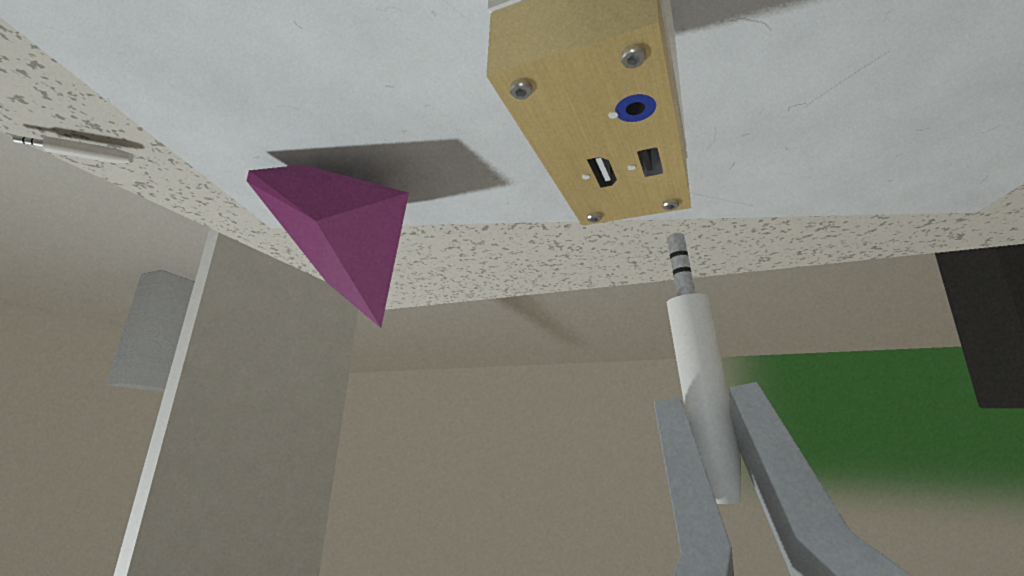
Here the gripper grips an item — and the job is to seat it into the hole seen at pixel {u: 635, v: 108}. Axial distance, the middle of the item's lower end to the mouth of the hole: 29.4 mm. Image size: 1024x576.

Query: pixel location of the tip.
[675, 235]

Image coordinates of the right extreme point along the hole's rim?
[645, 106]

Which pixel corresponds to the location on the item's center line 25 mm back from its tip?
[697, 355]

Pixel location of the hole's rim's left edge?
[625, 110]

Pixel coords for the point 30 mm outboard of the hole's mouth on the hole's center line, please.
[643, 230]

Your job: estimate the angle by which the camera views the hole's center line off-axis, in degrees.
50

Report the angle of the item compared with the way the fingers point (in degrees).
32

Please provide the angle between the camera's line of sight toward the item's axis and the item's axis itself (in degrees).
68

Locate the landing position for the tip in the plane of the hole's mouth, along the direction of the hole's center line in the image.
[664, 118]

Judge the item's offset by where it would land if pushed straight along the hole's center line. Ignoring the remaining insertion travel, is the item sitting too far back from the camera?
Yes.

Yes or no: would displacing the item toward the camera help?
Yes

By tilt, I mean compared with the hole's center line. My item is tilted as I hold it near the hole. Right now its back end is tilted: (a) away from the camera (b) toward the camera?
a

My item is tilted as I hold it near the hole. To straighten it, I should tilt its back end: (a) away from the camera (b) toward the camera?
b

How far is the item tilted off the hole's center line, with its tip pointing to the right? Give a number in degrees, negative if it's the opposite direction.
-5

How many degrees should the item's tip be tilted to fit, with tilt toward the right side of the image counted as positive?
5°
